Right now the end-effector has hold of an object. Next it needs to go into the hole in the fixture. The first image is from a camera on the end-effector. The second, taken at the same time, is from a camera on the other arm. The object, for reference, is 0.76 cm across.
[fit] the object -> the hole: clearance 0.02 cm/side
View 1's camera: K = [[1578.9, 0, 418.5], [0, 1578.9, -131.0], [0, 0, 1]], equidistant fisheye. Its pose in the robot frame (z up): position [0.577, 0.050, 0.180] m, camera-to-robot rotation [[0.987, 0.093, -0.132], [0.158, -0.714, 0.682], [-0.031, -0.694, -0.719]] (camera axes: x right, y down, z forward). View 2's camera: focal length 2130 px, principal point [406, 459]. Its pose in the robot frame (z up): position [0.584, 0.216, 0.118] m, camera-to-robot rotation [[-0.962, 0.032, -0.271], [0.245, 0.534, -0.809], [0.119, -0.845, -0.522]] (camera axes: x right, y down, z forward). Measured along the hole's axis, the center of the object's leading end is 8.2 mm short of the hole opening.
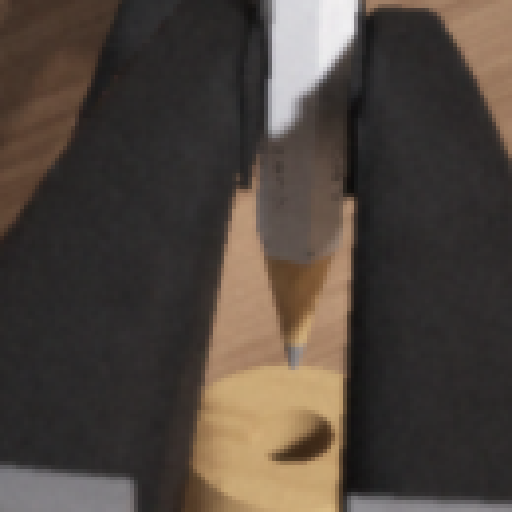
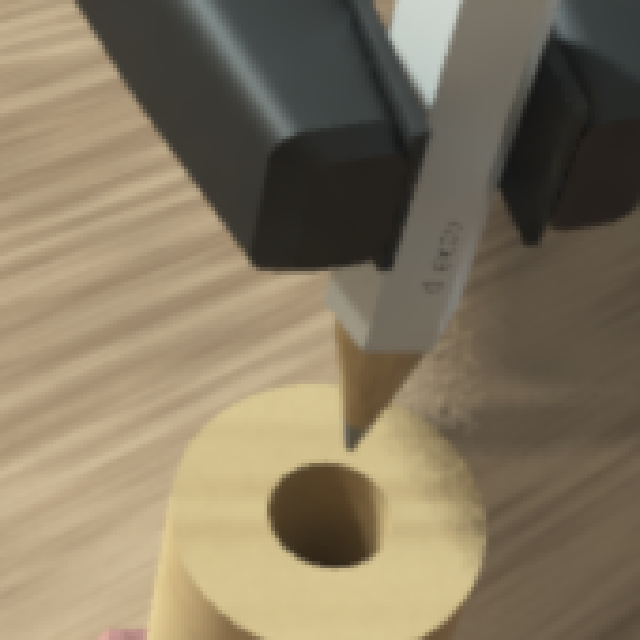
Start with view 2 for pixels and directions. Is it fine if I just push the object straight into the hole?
Yes. It's lined up and straight, so push it straight in.
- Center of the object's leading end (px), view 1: [293, 368]
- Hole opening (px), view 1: [290, 434]
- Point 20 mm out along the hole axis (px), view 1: [297, 264]
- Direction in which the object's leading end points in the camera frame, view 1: [-0.07, 0.93, 0.37]
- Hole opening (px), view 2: [329, 514]
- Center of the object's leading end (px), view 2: [350, 445]
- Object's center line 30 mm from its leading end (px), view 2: [445, 115]
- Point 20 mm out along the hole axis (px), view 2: [383, 330]
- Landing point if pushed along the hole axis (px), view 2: [330, 515]
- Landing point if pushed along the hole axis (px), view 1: [290, 433]
